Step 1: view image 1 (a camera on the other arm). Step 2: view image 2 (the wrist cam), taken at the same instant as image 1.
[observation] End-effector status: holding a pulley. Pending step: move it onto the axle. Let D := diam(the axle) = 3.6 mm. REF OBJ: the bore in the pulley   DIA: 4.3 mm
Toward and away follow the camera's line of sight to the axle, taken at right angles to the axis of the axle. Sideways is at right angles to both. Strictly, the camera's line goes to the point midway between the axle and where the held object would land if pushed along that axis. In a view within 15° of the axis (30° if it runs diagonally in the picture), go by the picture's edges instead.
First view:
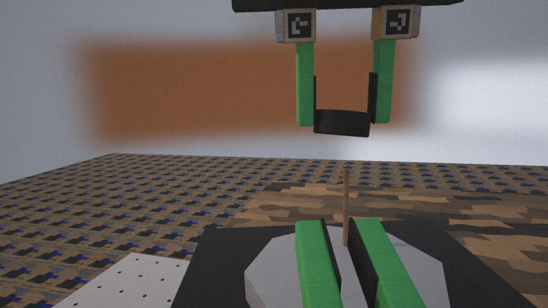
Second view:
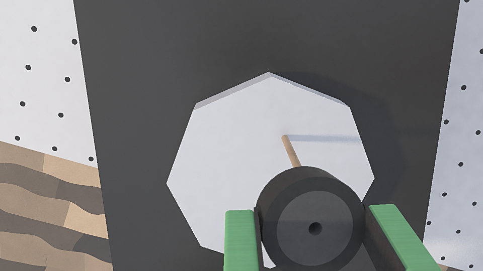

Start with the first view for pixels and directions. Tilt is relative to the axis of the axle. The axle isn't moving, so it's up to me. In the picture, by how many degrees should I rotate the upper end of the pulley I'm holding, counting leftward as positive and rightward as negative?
5°

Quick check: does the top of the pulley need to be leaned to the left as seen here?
Yes.

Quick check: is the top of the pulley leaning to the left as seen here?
No.

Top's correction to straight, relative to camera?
10° toward the camera.

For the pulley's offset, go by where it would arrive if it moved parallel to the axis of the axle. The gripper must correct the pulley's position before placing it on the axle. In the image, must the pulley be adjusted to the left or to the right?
To the right

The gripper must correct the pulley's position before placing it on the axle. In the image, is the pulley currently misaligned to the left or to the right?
To the left

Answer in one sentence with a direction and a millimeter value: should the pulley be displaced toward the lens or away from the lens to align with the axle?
It should be displaced 4 mm away from the lens.
